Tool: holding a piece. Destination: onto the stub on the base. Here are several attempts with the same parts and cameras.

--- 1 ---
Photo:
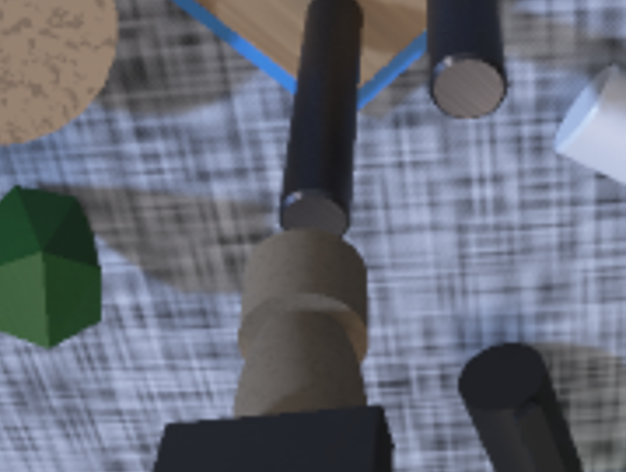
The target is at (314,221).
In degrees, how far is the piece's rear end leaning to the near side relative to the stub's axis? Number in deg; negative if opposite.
1
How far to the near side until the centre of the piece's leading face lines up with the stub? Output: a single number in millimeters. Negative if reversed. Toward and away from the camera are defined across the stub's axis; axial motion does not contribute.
-2
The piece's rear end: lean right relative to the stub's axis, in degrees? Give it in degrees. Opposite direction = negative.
2
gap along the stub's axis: 12 mm

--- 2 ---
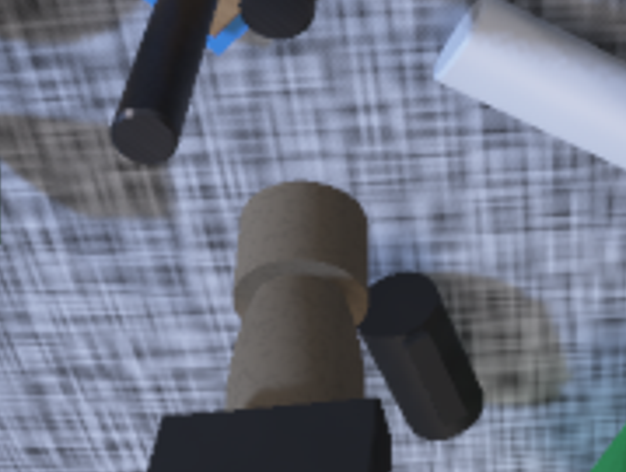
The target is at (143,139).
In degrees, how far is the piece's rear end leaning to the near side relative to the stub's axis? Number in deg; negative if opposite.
-6
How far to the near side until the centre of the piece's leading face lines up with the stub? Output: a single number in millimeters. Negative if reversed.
-11
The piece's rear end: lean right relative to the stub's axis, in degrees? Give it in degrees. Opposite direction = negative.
4
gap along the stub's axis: 21 mm

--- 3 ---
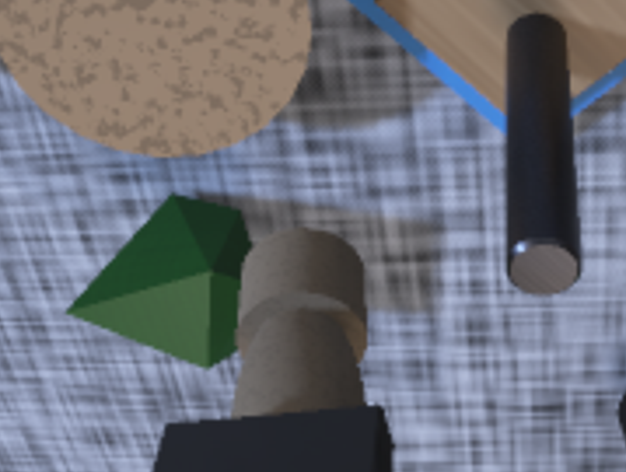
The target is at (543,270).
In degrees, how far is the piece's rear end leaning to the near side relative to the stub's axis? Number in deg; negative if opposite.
2
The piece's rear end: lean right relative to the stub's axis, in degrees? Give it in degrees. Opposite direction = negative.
6
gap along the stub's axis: 3 mm

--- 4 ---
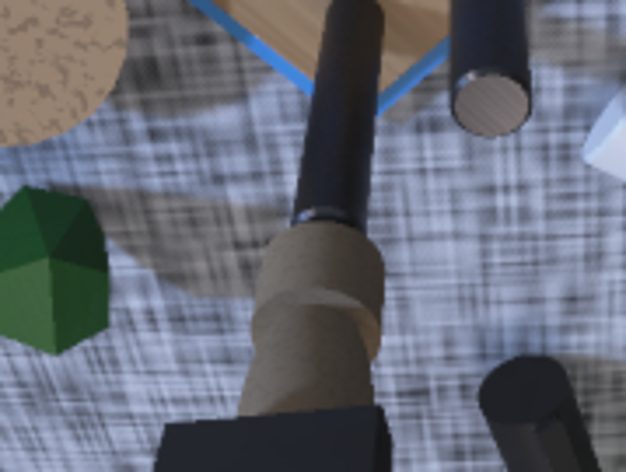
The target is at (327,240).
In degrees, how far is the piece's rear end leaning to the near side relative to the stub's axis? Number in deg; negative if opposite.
0
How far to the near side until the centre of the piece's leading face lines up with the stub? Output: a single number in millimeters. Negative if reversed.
0
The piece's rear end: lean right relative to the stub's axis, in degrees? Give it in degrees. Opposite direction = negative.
0
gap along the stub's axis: 5 mm

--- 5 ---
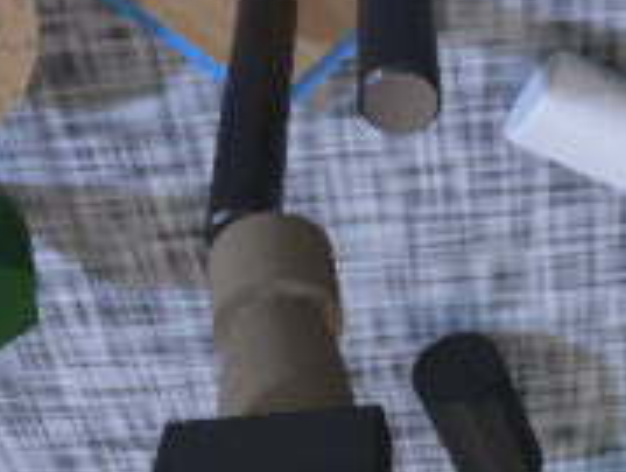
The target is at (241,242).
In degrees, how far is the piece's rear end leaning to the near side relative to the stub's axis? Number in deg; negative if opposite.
1
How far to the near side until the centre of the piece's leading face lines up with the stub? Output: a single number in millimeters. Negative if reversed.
-1
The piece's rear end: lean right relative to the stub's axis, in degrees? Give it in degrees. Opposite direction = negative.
6
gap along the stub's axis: 4 mm
